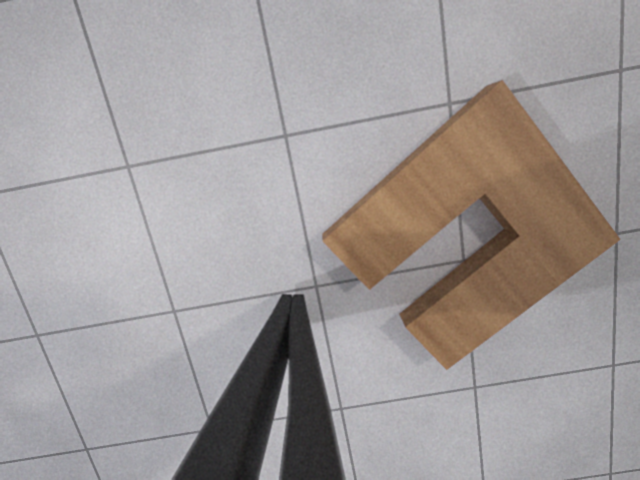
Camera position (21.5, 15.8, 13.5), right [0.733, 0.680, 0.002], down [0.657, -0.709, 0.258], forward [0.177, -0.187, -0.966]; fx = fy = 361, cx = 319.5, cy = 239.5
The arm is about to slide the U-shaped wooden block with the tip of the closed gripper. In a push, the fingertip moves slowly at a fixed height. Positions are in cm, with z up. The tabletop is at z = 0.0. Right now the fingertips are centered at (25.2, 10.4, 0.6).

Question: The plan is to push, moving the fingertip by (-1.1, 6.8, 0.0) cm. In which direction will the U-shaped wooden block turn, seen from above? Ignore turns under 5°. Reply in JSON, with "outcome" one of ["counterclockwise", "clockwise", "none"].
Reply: {"outcome": "clockwise"}

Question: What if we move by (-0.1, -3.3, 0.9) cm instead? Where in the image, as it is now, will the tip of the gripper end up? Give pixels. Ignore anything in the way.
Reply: (231, 381)
